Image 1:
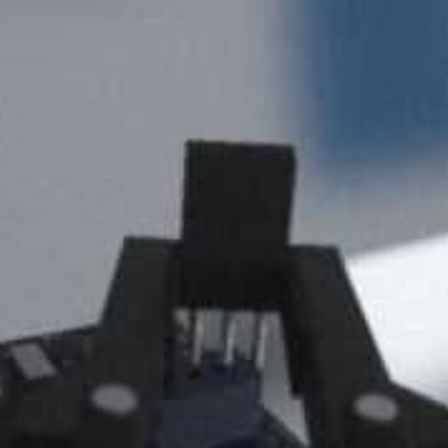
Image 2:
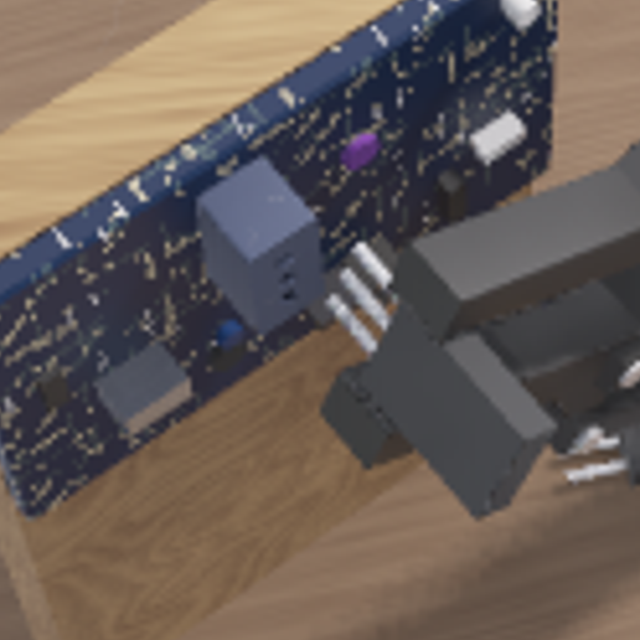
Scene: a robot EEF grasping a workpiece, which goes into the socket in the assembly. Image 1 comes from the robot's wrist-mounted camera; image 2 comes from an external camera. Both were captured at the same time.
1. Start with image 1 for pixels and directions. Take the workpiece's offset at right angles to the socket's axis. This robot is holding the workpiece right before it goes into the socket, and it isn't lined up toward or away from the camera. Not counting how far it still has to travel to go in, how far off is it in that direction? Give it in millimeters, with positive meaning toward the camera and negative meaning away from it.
+4 mm
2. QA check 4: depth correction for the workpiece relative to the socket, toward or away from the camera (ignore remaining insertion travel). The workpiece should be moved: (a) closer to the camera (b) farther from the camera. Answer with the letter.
b
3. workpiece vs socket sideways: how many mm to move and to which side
5 mm, left
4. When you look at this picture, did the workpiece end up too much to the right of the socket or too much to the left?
right
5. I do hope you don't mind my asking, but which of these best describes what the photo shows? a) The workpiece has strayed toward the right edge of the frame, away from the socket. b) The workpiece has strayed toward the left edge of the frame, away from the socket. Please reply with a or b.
a
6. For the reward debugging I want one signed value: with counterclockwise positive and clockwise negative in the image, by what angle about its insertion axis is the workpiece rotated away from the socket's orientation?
-29°
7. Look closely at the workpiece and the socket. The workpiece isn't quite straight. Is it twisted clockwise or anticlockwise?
clockwise
